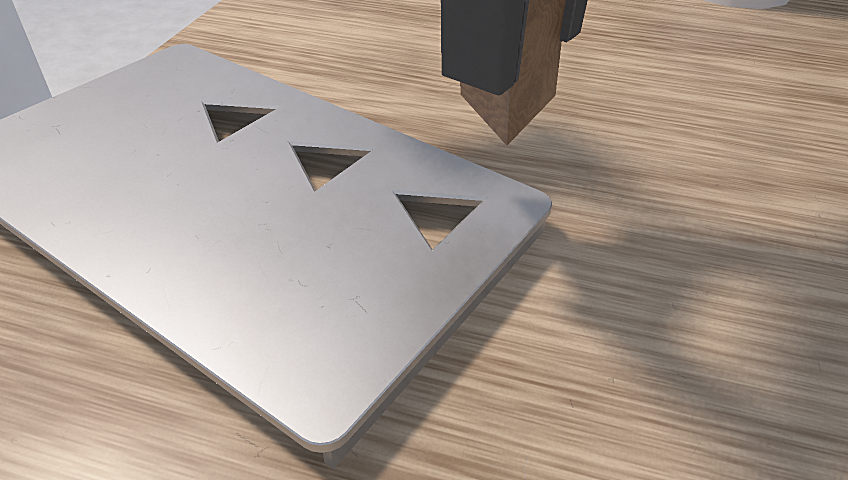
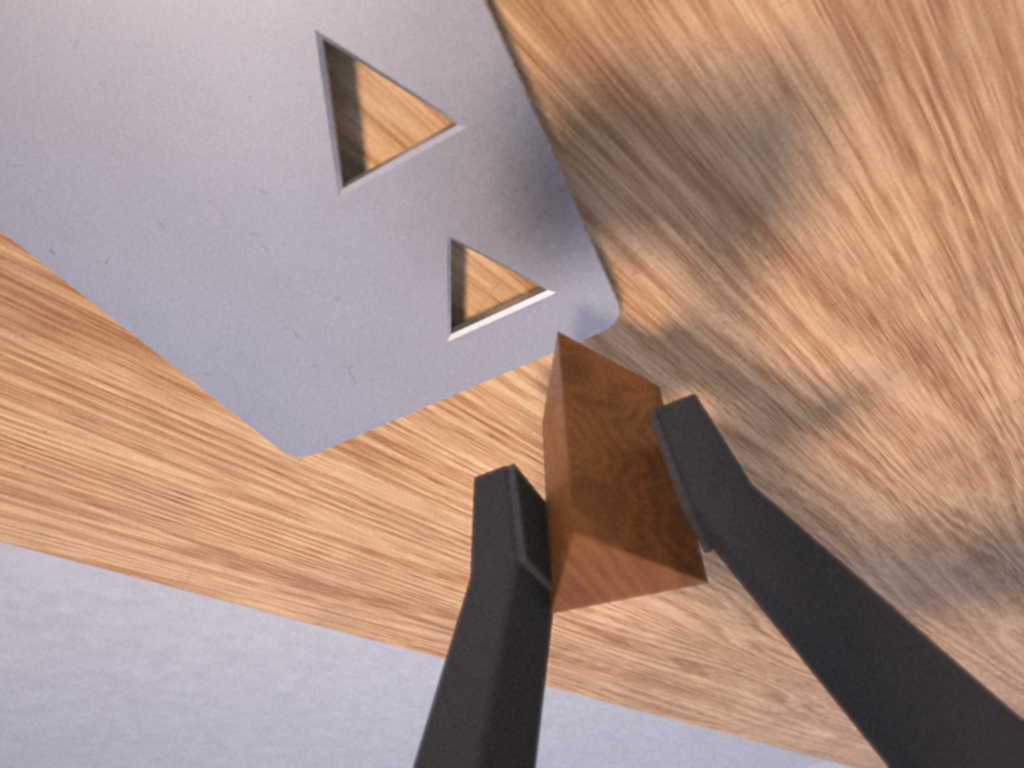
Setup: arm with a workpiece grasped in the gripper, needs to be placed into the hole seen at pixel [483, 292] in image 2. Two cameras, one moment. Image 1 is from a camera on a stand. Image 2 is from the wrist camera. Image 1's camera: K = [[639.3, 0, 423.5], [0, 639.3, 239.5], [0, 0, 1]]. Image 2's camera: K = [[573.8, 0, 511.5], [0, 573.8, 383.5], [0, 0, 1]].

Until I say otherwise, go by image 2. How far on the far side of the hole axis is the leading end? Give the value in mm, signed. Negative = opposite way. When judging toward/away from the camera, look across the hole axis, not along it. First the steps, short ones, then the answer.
Image 2: leading end at [586, 382], hole at [483, 292]
Image 1: leading end at [507, 110], hole at [437, 211]
Let g be the gap along the axis, d the offset away from image 2's camera, and s the offset to the right in image 2
s ≈ 20.3 mm
In image 2 it looks 22.3 mm out along the axis: 0.57 g + 0.82 d - 0.1 s = 22.3
In image 1 it looks 30.9 mm out along the axis: 0.77 g - 0.48 d + 0.42 s = 30.9
Solving: g = 33.2 mm, d = 6.6 mm
Answer: 6.6

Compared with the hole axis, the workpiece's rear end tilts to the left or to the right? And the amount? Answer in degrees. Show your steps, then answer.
Leading end at [586, 382]
30 mm back along its center line: [600, 494]
If it were straight, that would be at [615, 491]
The difference has a component of 15.9 px to the left
At about 5.32 px/mm, that's 15.9 / 5.32 = 3.0 mm
Its rear end leans asin(3.0 / 30) = 6° that way, so its leading end points to the right
Answer: Left, 6 deg
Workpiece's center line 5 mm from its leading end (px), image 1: [508, 96]
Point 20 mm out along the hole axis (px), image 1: [439, 160]
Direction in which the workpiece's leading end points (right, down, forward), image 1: [0.05, 0.69, 0.72]
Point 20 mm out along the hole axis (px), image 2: [488, 340]
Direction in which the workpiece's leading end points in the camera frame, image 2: [0.00, -0.71, 0.70]
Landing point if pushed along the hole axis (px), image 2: [562, 297]
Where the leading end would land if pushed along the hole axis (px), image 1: [496, 198]

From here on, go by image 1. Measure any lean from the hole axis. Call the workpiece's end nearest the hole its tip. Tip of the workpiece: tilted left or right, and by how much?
Right by 4°

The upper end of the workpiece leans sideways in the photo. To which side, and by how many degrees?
Left, 4°
